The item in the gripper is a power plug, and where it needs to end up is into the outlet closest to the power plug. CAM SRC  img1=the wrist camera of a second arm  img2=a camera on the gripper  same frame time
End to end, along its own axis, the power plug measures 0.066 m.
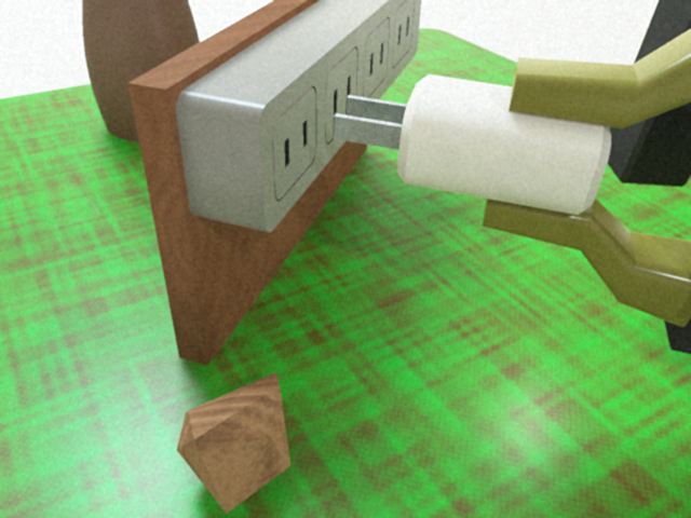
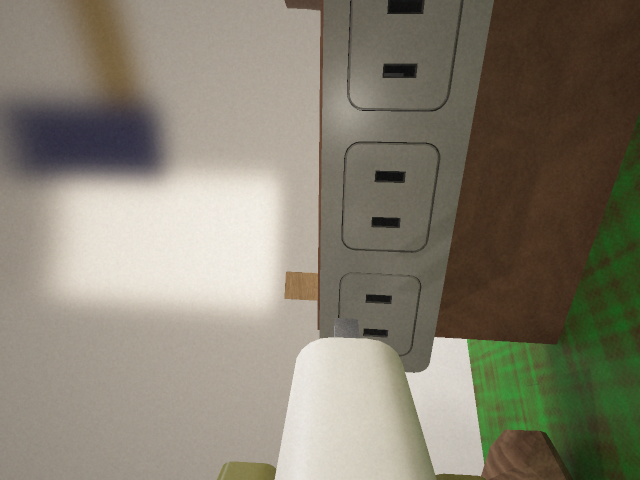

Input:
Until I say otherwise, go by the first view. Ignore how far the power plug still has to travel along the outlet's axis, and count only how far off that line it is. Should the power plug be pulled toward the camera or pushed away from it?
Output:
pushed
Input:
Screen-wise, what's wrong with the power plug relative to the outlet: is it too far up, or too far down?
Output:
It's too far up on the screen.
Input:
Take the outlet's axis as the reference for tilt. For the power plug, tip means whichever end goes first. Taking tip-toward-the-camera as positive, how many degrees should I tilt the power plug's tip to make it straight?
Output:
-5 degrees
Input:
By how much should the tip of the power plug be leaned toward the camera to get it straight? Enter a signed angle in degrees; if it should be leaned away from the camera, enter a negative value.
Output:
-5°
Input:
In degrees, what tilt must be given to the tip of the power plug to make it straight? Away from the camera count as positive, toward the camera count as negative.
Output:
+5°
